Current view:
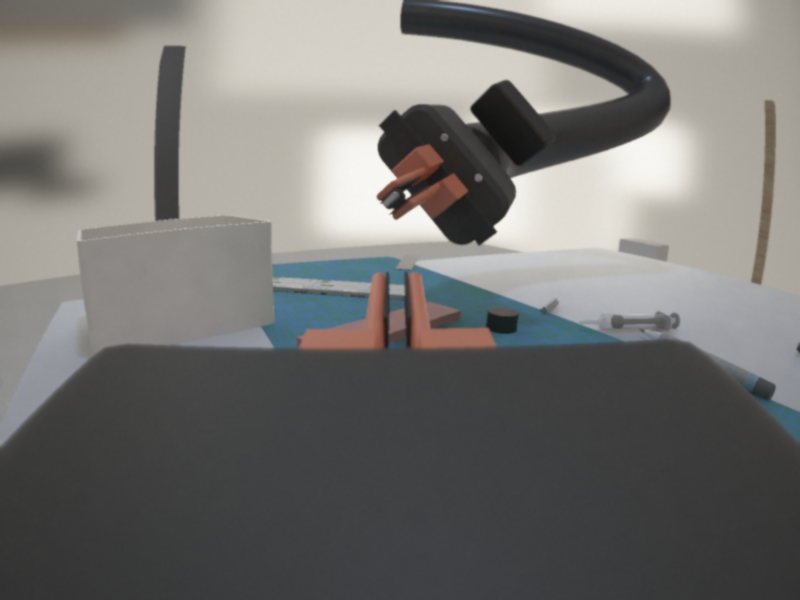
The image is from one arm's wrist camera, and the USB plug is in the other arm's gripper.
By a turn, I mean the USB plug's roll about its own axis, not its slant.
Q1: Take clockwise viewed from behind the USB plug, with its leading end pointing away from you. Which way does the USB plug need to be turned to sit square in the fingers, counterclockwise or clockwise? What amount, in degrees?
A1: Counterclockwise, 5°
